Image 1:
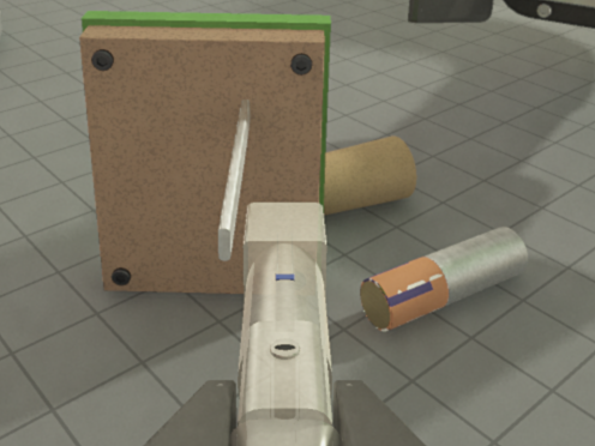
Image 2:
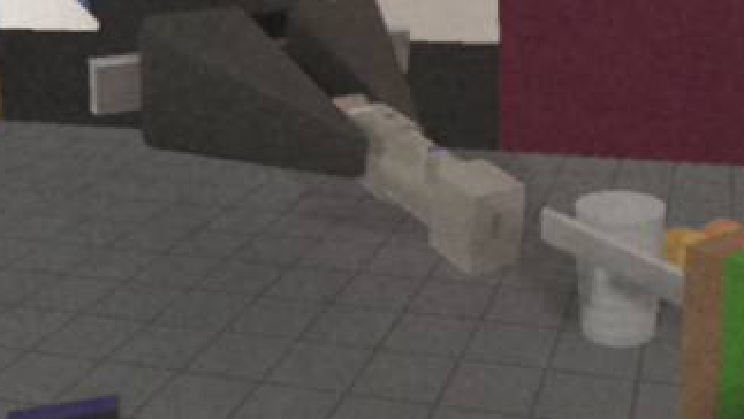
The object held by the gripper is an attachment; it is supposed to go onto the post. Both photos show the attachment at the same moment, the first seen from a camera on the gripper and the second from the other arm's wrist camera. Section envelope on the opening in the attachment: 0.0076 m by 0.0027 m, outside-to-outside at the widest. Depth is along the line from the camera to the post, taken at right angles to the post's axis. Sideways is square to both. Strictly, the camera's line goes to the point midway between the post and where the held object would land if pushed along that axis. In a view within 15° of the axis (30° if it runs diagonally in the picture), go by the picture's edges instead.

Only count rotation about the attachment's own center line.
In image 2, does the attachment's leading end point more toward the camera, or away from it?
toward
